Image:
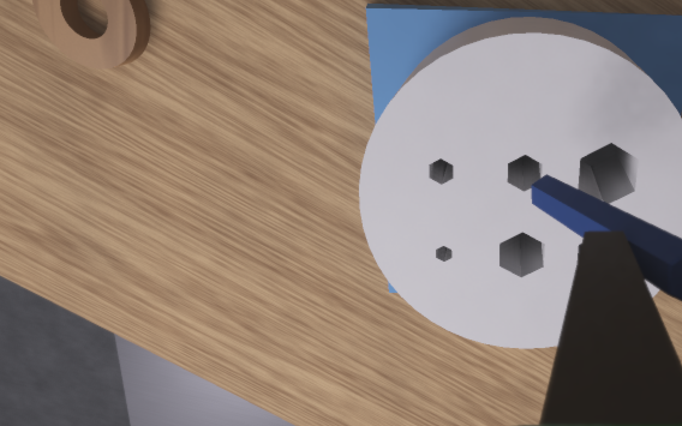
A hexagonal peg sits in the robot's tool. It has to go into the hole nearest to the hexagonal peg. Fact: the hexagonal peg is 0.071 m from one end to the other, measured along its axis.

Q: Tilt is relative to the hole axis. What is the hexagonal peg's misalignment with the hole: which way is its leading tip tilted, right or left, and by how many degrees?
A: Left, 16 degrees
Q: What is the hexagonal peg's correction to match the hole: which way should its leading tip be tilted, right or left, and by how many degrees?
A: Right, 16 degrees
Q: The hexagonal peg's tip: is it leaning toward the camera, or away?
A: away
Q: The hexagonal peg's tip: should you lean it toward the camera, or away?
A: toward
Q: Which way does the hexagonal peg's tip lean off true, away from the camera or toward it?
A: Away
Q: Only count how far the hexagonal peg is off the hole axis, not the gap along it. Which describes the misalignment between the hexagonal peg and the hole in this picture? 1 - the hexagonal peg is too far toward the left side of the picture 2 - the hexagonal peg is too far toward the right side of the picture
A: 2
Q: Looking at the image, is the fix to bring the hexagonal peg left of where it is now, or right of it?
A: The fix is to bring it left.
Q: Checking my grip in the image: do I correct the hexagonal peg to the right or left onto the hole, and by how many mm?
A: Left, 5.2 mm
